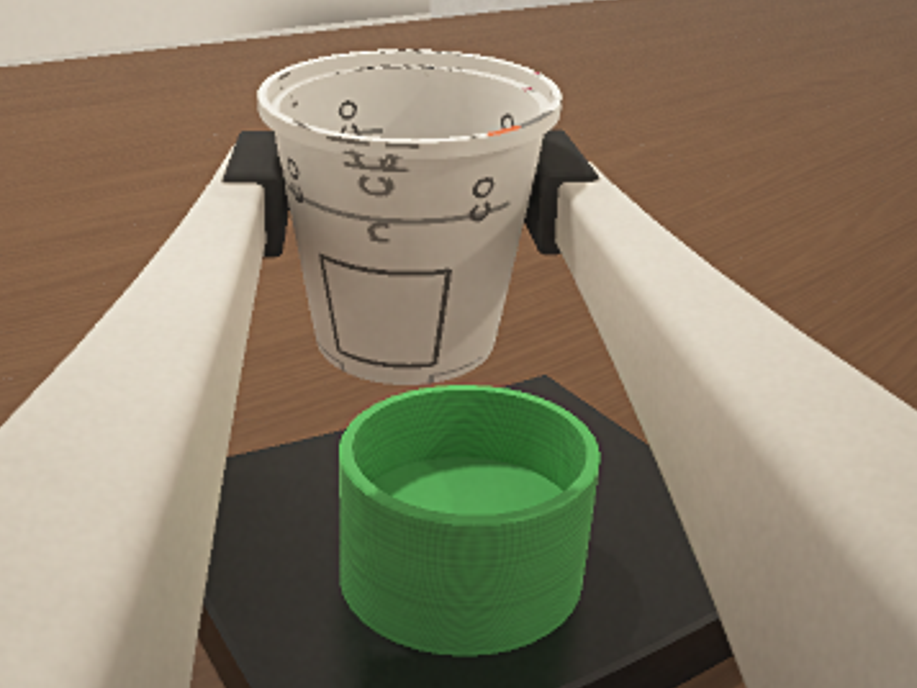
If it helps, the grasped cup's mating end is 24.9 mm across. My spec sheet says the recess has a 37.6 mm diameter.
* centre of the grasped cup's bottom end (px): (405, 335)
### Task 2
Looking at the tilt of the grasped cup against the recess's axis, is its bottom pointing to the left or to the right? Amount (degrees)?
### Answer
0°
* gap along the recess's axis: 25.7 mm
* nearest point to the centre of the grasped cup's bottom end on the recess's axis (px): (477, 303)
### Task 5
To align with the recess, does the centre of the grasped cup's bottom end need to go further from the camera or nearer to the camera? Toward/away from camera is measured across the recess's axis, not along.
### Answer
further
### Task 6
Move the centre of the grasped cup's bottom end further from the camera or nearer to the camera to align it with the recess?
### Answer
further
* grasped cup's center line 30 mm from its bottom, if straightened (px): (409, 129)
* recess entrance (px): (470, 446)
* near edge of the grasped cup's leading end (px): (400, 384)
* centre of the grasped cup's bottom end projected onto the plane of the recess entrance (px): (401, 485)
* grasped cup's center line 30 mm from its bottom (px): (409, 135)
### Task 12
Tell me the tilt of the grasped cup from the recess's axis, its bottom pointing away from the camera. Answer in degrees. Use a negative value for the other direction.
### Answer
+5
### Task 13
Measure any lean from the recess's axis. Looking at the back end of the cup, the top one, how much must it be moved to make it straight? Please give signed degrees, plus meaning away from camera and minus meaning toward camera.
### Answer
+5°
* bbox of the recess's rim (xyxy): [352, 390, 587, 514]
